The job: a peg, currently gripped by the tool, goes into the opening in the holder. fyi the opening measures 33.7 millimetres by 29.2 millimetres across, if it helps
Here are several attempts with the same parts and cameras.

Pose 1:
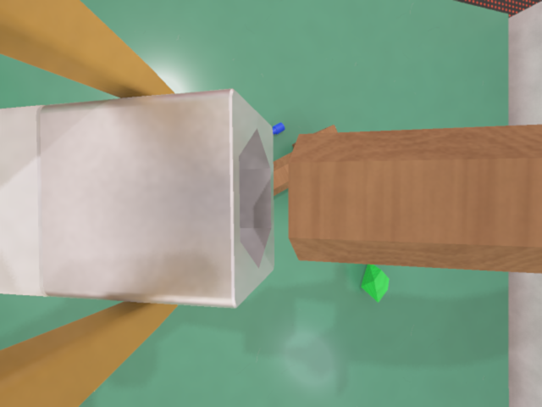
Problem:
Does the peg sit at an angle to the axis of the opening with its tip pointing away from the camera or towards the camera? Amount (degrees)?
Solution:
2 degrees away
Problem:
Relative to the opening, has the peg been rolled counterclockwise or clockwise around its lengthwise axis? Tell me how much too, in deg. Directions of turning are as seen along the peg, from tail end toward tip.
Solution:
2 degrees counterclockwise
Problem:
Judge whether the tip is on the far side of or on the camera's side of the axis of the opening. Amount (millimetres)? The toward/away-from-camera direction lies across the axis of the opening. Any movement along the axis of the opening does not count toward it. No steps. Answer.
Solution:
7.6 mm to the far side
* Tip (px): (298, 197)
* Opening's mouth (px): (257, 198)

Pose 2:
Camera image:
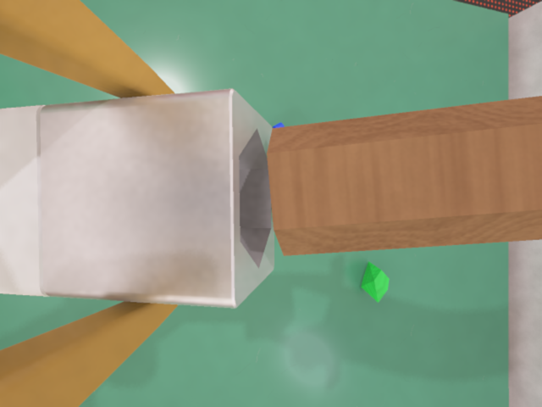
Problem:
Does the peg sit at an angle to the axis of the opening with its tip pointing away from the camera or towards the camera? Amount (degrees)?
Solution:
4 degrees towards
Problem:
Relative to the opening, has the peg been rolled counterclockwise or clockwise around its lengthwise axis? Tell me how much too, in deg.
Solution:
1 degree counterclockwise
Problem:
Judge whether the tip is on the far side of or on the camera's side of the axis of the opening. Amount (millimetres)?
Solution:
5.3 mm to the far side
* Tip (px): (278, 192)
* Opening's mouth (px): (257, 198)

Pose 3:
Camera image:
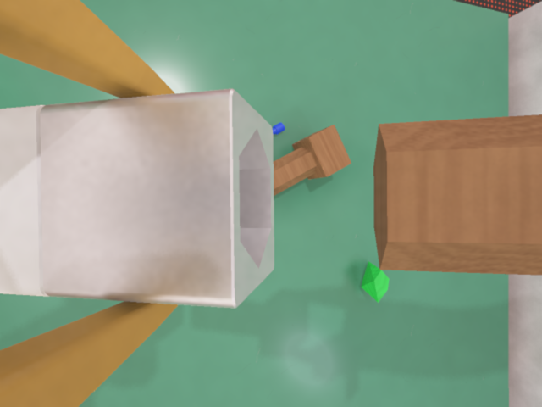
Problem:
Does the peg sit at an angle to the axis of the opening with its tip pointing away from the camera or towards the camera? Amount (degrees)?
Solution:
0 degrees
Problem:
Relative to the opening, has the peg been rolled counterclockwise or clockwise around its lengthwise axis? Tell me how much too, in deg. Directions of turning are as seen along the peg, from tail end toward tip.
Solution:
0 degrees
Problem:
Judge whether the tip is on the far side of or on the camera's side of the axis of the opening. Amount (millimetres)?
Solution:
0.0 mm
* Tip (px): (379, 197)
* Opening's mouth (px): (257, 198)

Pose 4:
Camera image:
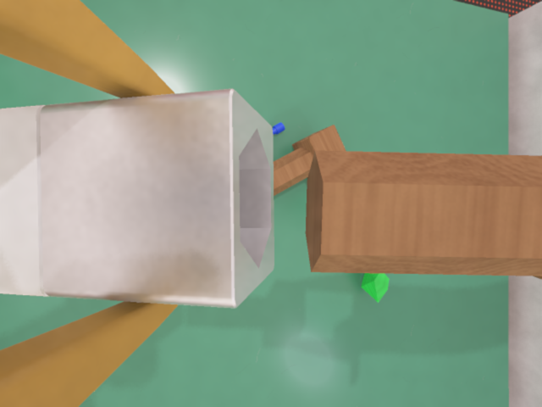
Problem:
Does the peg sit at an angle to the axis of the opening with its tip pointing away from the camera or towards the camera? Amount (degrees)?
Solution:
14 degrees towards
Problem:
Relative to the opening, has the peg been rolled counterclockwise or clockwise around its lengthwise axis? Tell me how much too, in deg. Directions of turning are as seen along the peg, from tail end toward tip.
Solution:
3 degrees counterclockwise
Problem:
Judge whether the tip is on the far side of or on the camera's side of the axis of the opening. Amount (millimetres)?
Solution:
11.2 mm to the far side
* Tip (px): (312, 212)
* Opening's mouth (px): (257, 198)

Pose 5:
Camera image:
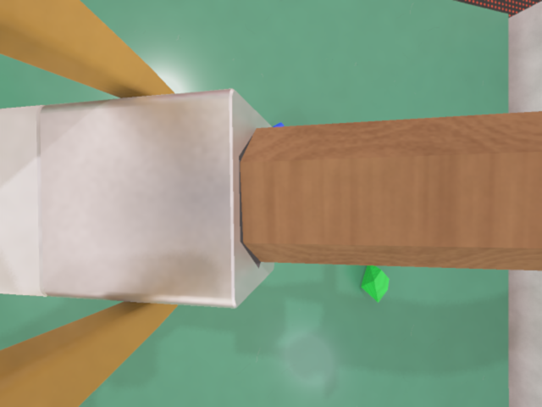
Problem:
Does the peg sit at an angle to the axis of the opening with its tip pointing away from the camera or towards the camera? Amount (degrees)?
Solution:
0 degrees
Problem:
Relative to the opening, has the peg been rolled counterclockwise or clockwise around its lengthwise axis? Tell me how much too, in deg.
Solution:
6 degrees counterclockwise
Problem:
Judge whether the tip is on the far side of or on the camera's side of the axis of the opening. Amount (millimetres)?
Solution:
0.2 mm to the far side
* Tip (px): (258, 196)
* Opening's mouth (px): (257, 198)

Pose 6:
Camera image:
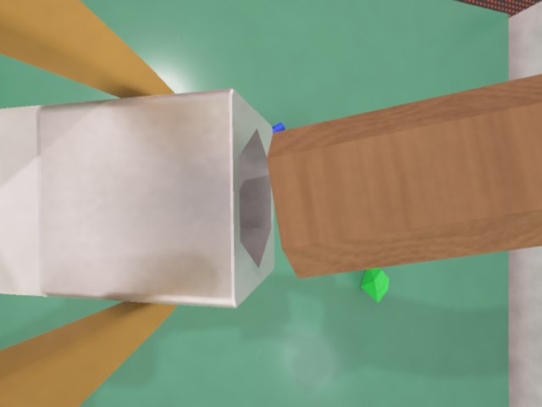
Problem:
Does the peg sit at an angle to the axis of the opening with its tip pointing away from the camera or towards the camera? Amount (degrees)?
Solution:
2 degrees towards
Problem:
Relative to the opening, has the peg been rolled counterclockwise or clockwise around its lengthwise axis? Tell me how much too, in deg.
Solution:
2 degrees clockwise
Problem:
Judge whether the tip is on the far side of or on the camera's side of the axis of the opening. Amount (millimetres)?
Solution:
5.7 mm to the camera's side
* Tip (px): (285, 204)
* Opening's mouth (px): (257, 198)

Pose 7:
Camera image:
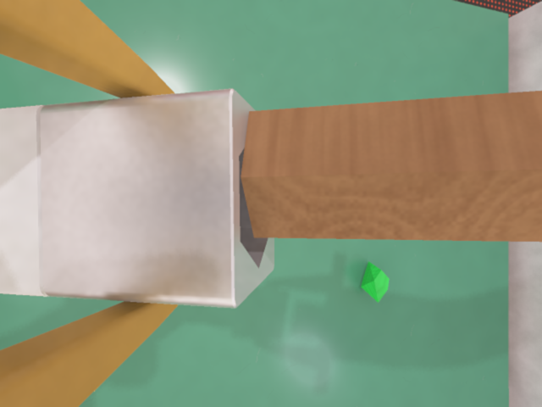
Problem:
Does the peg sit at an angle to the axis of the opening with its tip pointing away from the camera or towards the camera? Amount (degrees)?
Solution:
0 degrees
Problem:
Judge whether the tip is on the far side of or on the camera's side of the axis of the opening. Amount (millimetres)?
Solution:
2.3 mm to the far side
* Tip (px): (260, 174)
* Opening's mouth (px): (257, 198)

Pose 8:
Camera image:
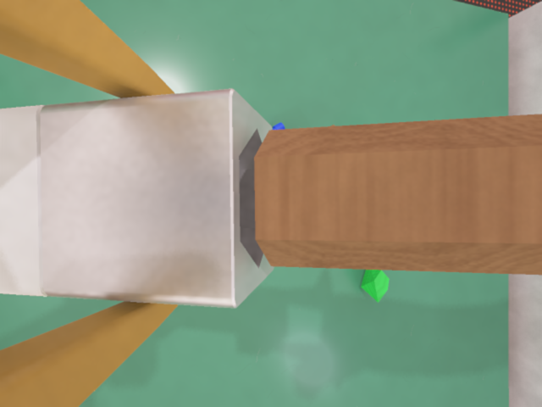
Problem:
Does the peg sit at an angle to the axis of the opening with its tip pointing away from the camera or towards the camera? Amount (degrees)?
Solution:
0 degrees
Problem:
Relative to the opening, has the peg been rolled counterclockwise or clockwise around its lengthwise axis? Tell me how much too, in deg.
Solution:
0 degrees
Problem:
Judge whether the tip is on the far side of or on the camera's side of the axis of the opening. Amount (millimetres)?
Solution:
0.2 mm to the camera's side
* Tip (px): (270, 198)
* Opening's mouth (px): (257, 198)
